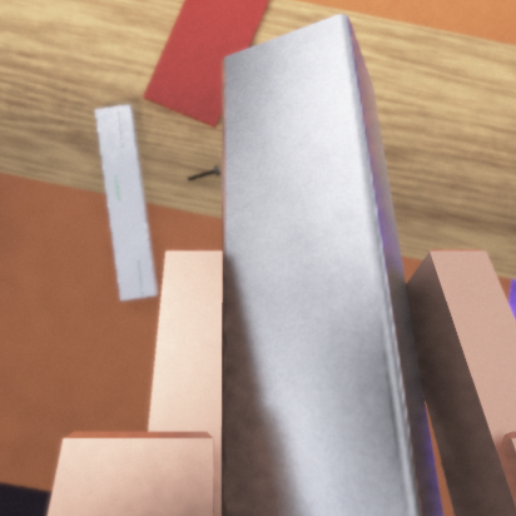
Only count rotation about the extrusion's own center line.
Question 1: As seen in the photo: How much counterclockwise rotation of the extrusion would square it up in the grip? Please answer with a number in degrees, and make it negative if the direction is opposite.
-28

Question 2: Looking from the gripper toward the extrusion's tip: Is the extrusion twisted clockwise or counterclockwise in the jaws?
Counterclockwise
